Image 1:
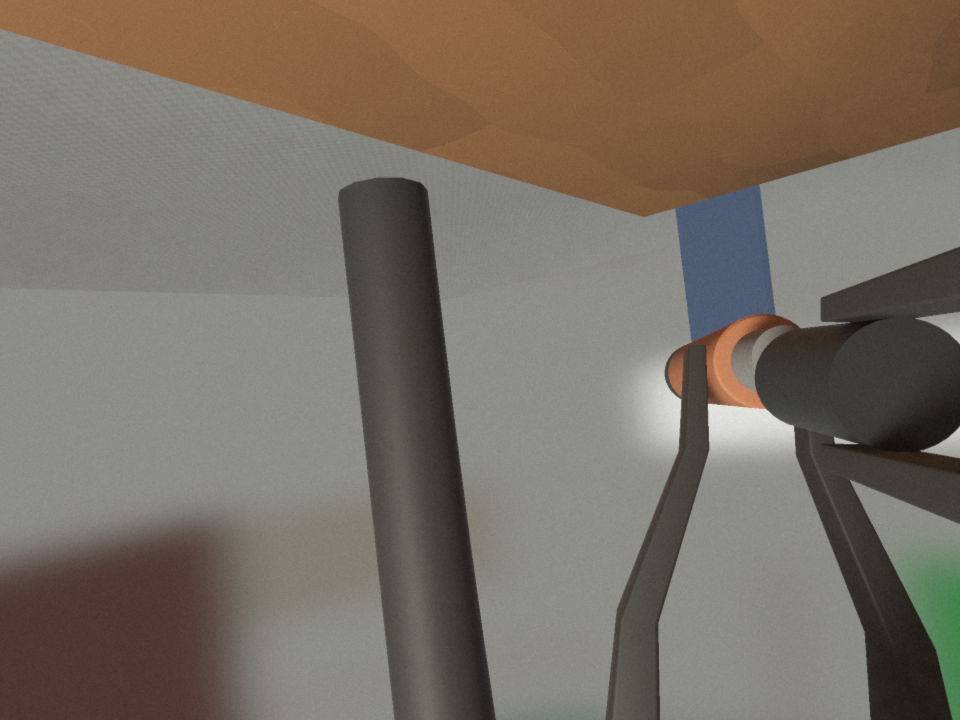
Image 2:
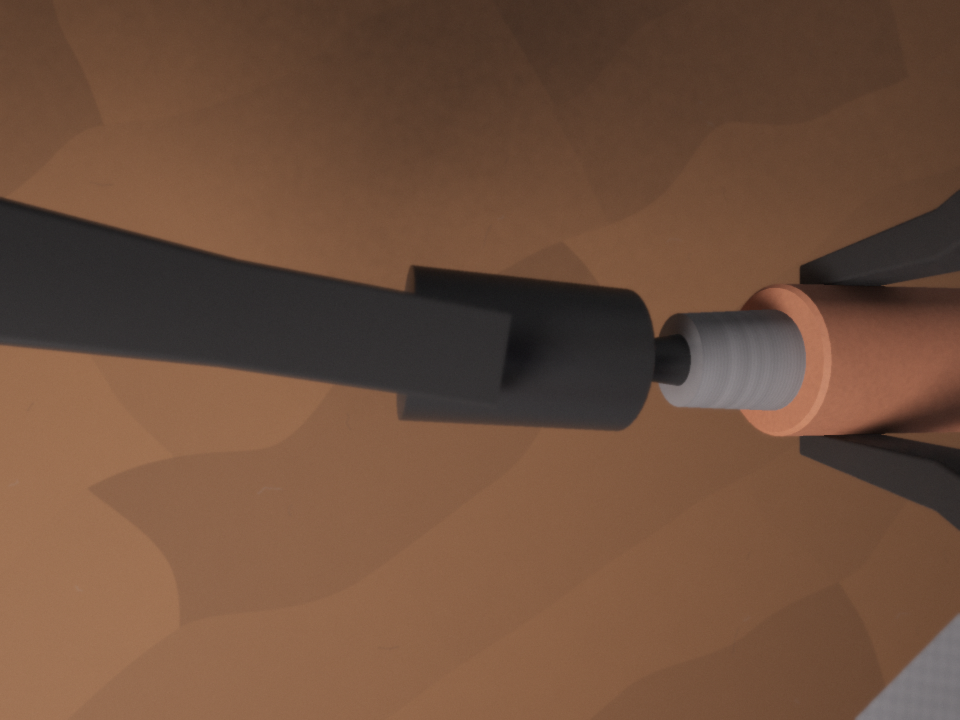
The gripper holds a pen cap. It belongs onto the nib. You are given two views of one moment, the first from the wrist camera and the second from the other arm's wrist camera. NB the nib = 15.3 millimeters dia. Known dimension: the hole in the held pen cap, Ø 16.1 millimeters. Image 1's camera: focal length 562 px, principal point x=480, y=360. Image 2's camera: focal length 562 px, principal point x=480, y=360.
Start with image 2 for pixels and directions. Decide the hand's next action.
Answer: Swing the pen cap's back end 4° down in the image and 3° away from the camera, pivoting on its leading end. Move the pen cap 4.6 mm away from the camera. Then guide it straight on.
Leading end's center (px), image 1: x=806, y=377
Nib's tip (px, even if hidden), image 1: x=804, y=354
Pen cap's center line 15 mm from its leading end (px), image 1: x=847, y=381
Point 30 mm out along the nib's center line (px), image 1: x=883, y=340
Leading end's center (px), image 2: x=619, y=360
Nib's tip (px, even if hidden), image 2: x=612, y=359
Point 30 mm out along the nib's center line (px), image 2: x=402, y=359
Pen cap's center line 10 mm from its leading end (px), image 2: x=549, y=354
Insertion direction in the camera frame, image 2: [0.99, 0.00, 0.16]
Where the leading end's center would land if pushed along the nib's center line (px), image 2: x=626, y=360
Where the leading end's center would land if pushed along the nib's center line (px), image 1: x=804, y=378
